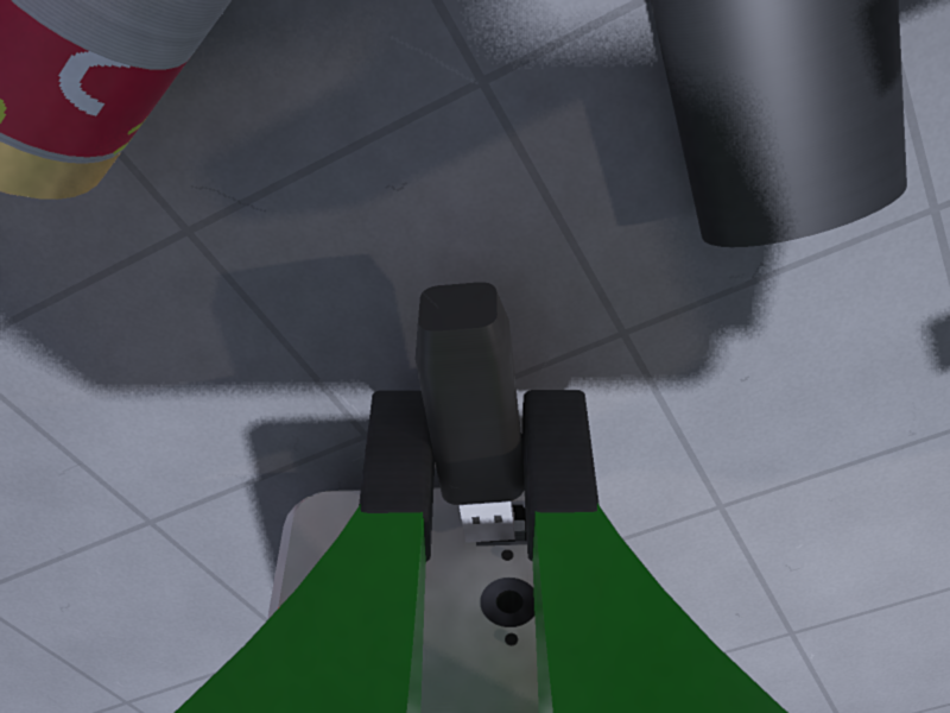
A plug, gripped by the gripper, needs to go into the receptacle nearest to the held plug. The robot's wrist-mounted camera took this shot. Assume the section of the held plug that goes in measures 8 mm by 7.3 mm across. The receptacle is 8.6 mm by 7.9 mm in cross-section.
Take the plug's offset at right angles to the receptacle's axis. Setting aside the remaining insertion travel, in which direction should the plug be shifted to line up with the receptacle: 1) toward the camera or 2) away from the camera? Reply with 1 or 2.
2
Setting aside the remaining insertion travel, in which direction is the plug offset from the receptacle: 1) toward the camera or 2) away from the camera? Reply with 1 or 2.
1
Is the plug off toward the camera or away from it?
toward
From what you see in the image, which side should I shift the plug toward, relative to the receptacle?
The right
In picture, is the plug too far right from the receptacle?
No
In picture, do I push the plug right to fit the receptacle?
Yes
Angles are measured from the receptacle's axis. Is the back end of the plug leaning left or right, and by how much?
Left, 5°
